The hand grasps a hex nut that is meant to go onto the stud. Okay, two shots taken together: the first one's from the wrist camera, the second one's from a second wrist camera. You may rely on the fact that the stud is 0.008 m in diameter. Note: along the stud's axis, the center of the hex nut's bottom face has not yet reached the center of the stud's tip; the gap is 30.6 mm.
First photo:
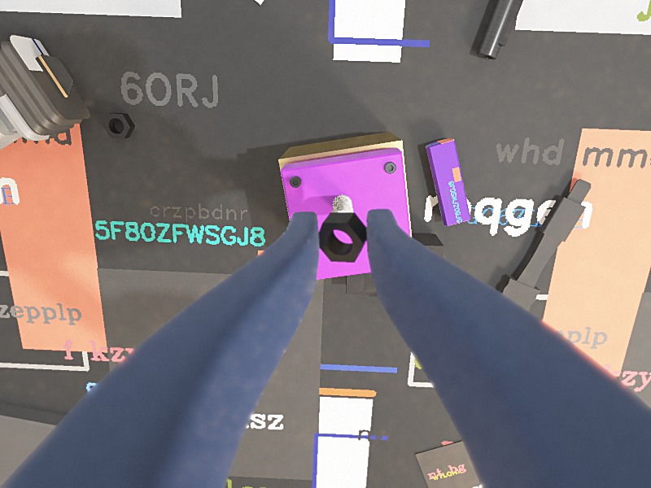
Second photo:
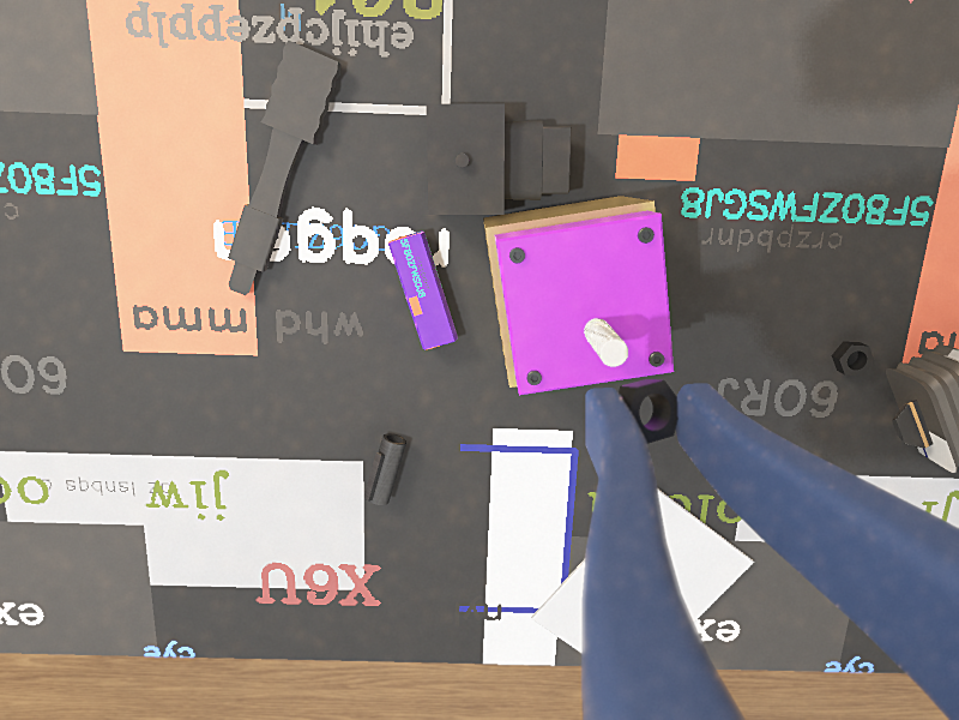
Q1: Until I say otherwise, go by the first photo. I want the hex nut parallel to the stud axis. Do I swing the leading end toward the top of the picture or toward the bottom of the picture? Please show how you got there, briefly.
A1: Leading end at (346, 231)
10 mm back along its center line: (334, 249)
If it were straight, that would be at (347, 241)
The difference has a component of 8.4 px toward the bottom of the picture
At about 3.48 px/mm, that's 8.4 / 3.48 = 2.4 mm
Its rear end leans asin(2.4 / 10) = 14° that way, so its leading end points toward the top of the picture
So: down
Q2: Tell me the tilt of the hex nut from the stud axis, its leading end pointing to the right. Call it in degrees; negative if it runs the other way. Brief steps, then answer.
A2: Leading end at (346, 231)
10 mm back along its center line: (334, 249)
If it were straight, that would be at (347, 241)
The difference has a component of 12.6 px to the left
At about 3.67 px/mm, that's 12.6 / 3.67 = 3.4 mm
Its rear end leans asin(3.4 / 10) = 20° that way, so its leading end points to the right
So: 20
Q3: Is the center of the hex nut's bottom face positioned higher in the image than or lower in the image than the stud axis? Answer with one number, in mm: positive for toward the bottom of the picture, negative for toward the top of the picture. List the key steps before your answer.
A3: Leading end at (346, 231), stud at (343, 221)
Gap along the axis ≈ 30.6 mm
Pushed straight on, it lands at (345, 206)
Its miss has a component of 14.2 px toward the top of the picture
Scale that way ≈ 2.71 px/mm
Offset = 14.2 / 2.71 = 5.2 mm
So: -5.2
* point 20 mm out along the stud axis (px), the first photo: (343, 237)
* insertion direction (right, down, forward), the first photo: [0.03, -0.31, 0.95]
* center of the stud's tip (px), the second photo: (614, 353)
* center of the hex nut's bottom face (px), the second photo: (637, 409)
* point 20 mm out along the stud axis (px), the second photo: (631, 374)
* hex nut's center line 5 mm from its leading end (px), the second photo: (650, 411)
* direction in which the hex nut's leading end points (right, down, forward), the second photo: [-0.35, -0.01, 0.94]
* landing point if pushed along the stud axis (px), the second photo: (611, 371)
